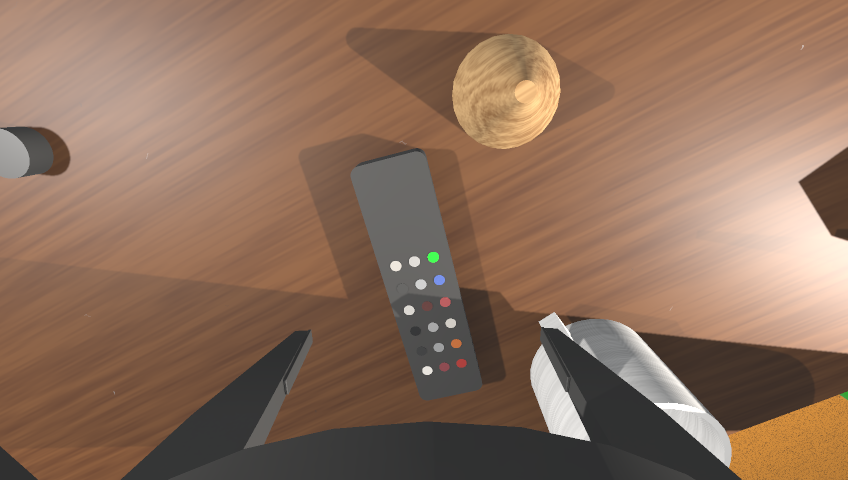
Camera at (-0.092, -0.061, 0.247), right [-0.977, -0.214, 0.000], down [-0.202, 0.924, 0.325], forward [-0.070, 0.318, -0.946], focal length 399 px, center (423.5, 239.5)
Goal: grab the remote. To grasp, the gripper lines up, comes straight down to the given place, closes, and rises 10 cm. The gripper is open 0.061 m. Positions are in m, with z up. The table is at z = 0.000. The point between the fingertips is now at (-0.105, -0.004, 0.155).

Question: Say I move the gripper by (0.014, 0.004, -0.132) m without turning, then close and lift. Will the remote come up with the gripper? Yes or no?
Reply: No

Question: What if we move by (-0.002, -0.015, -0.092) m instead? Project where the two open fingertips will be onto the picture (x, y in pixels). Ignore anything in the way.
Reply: (372, 203) and (500, 201)

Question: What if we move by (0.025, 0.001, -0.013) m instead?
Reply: (239, 299) and (445, 297)

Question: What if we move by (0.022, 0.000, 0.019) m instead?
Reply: (189, 363) and (467, 360)

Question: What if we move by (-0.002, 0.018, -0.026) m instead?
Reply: (332, 340) and (509, 339)
